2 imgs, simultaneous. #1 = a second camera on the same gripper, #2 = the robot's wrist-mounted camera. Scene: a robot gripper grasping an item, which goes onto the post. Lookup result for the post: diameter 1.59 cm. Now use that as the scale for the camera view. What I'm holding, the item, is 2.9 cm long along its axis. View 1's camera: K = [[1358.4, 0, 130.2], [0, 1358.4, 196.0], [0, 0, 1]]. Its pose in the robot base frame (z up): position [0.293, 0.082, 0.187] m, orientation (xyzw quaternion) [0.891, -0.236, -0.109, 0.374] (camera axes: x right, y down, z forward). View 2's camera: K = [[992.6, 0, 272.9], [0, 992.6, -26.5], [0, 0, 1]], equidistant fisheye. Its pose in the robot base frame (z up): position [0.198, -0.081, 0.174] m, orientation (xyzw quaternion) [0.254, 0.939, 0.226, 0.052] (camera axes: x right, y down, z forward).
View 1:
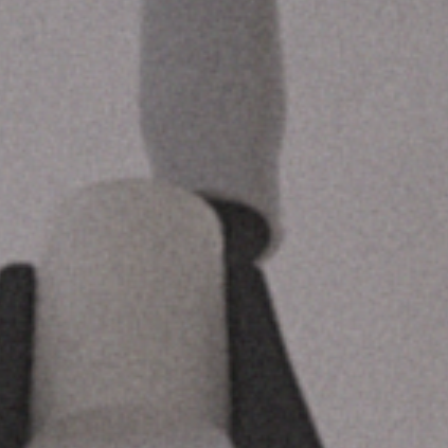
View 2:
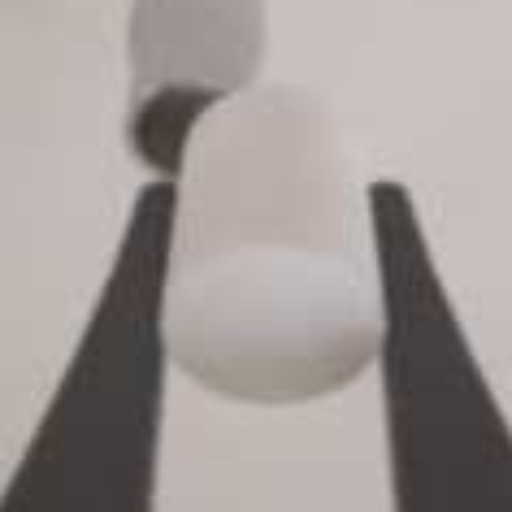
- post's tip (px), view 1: (216, 237)
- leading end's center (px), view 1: (130, 235)
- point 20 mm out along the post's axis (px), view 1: (221, 373)
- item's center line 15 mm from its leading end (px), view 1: (130, 342)
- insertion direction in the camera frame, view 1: [0.02, -0.72, 0.70]
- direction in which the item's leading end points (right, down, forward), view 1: [0.00, -0.76, 0.65]
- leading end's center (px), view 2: (273, 160)
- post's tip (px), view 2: (187, 135)
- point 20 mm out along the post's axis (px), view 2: (176, 249)
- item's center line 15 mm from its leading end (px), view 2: (273, 238)
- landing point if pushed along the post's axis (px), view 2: (273, 150)
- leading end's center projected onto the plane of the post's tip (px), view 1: (130, 222)
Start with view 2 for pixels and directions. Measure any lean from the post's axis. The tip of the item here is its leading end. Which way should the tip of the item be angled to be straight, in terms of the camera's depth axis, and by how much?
Toward the camera, 4°
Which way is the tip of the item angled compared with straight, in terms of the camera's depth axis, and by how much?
Away from the camera, 4°
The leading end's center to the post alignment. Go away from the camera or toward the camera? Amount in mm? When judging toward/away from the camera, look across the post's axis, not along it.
1.8 mm toward
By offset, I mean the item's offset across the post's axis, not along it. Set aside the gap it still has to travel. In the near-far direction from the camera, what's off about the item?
It's too far from the camera.
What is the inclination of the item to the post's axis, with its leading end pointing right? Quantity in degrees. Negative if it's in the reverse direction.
1
